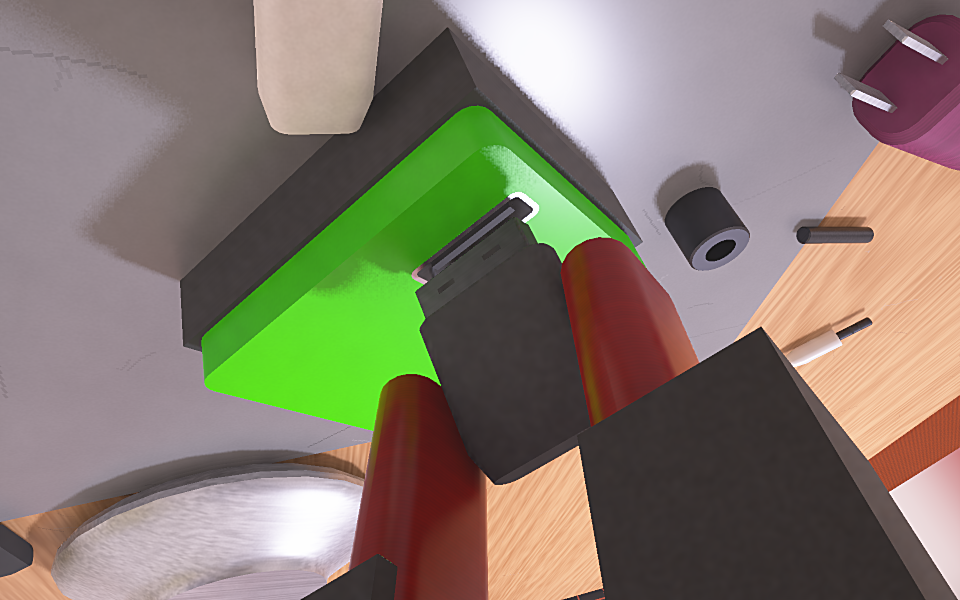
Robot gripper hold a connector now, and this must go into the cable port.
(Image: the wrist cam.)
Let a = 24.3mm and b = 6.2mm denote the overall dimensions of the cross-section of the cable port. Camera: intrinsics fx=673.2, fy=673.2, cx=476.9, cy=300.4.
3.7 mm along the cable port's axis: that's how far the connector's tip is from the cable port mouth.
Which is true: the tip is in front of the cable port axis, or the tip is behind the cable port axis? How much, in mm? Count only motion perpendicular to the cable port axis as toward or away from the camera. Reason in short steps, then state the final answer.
Tip at (470, 258), cable port at (474, 242)
Gap along the axis ≈ 3.7 mm
Pushed straight in, it lands at (464, 243)
Its miss has a component of 2.6 px toward the viewer
Scale that way ≈ 3.51 px/mm
Offset = 2.6 / 3.51 = 0.7 mm
So: 0.7 mm in front
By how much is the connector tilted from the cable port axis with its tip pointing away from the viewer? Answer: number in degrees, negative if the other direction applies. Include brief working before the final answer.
If it were straight, the connector would be seen about 52° from end-on
It's seen about 60° from end-on
Its back end leans 60 - 52 = 8° away from the viewer, so its tip points toward the viewer
So: -8
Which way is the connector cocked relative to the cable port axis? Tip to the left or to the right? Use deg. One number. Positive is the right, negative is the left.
-3
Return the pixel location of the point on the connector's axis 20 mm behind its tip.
(514, 354)
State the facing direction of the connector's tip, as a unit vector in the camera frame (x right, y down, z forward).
[-0.37, -0.82, 0.45]
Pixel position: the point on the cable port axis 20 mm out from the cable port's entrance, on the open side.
(508, 330)
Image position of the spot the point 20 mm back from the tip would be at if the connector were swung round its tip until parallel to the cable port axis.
(505, 350)
